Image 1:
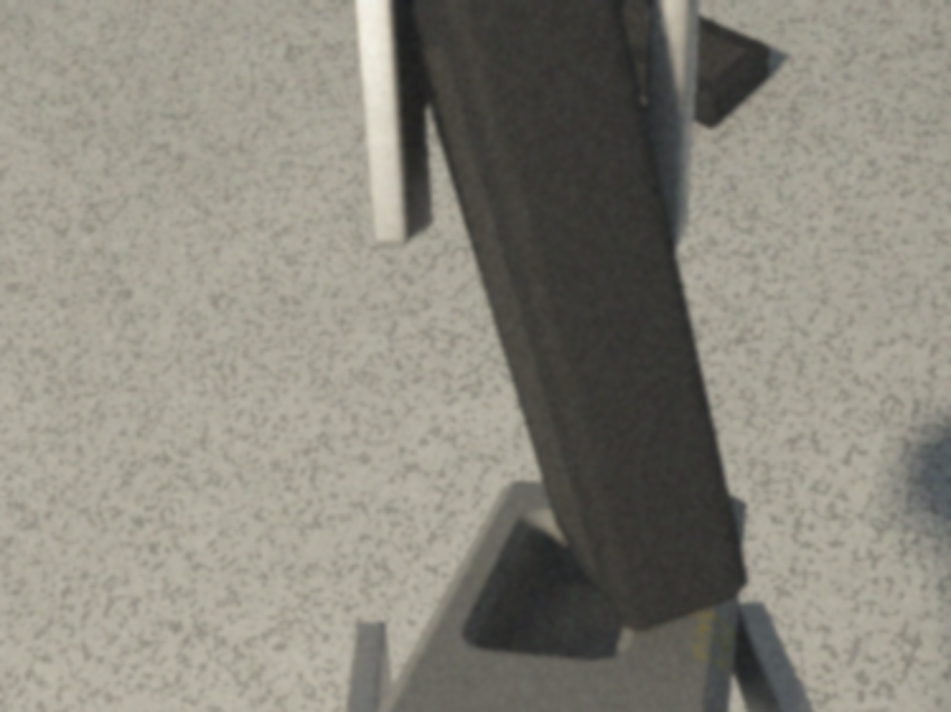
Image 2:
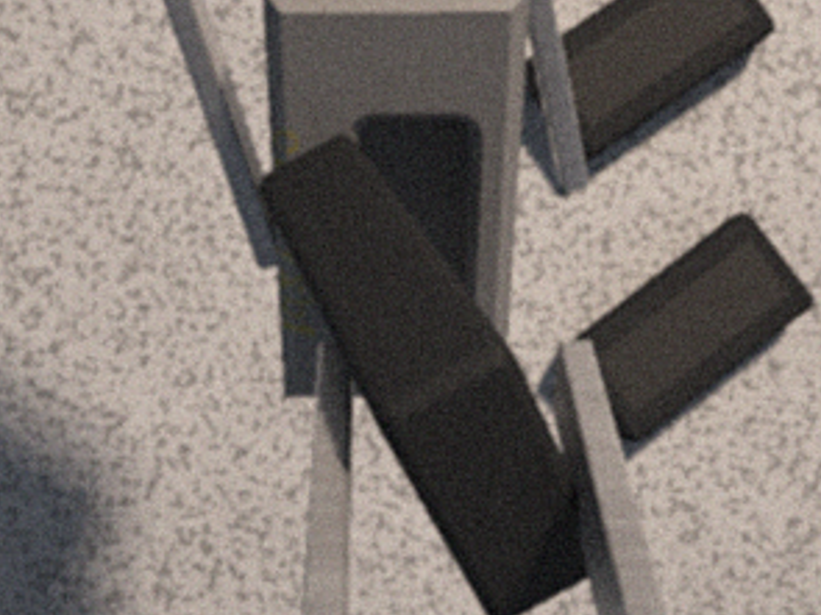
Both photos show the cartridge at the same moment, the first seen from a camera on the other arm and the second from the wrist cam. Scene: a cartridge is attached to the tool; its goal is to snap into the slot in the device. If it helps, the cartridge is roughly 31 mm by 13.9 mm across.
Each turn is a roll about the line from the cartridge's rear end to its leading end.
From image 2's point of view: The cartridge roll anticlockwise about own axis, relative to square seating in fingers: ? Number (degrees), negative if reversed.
+25
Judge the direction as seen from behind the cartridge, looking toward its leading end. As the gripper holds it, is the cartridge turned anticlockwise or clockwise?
Anticlockwise
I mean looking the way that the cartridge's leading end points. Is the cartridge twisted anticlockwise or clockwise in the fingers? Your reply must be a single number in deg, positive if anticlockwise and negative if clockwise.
+25
